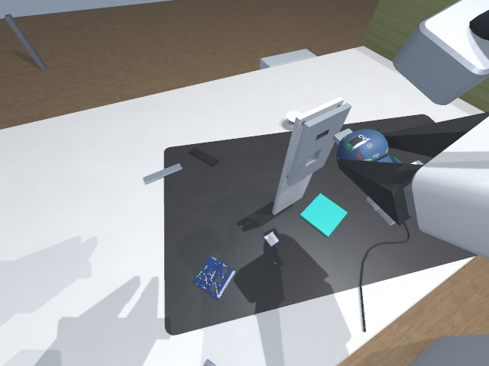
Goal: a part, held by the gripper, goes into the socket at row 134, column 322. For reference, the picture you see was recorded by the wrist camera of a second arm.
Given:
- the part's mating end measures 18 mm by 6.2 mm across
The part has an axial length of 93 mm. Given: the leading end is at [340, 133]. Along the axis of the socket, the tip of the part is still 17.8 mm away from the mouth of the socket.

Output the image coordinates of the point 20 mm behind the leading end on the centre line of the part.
[354, 146]
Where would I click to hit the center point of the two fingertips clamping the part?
[357, 151]
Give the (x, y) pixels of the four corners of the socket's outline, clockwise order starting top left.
[317, 135], [329, 129], [327, 134], [315, 140]
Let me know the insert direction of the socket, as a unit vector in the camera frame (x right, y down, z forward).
[-0.57, -0.67, 0.48]
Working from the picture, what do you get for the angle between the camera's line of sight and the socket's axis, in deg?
67
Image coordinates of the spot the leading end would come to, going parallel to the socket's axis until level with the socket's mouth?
[327, 124]
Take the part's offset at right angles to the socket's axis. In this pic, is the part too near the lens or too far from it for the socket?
Too near
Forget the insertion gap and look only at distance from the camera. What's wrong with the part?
Too close to the camera.
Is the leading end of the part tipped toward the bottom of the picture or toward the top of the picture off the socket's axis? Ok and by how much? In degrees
6° up
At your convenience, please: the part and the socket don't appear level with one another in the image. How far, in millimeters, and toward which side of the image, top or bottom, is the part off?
Toward the top, 11.6 mm
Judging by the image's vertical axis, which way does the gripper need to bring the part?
Down
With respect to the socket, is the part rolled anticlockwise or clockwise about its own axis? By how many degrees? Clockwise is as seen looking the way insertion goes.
8° anticlockwise
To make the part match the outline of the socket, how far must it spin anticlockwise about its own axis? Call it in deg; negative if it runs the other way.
-8
